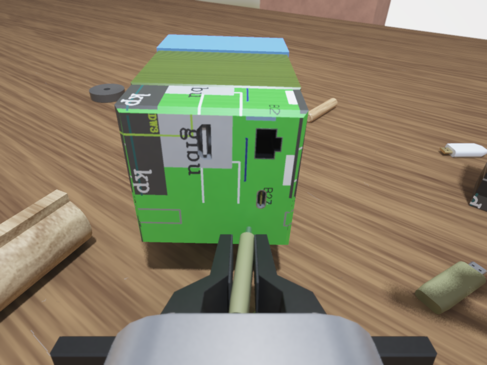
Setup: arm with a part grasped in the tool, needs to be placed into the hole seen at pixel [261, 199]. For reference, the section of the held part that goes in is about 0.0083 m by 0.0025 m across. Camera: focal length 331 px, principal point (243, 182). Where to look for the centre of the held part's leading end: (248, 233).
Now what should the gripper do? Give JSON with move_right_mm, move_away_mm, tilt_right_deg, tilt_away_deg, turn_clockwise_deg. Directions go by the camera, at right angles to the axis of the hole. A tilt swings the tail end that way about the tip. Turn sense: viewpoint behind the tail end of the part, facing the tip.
{"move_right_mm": 5.8, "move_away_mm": -14.7, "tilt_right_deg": 5, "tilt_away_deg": 2, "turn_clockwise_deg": 2}
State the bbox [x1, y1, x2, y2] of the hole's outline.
[257, 190, 265, 207]
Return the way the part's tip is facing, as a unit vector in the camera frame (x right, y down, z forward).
[0.10, -0.55, 0.83]
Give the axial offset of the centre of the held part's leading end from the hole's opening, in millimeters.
5 mm
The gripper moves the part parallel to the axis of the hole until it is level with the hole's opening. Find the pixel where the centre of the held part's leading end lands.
(248, 226)
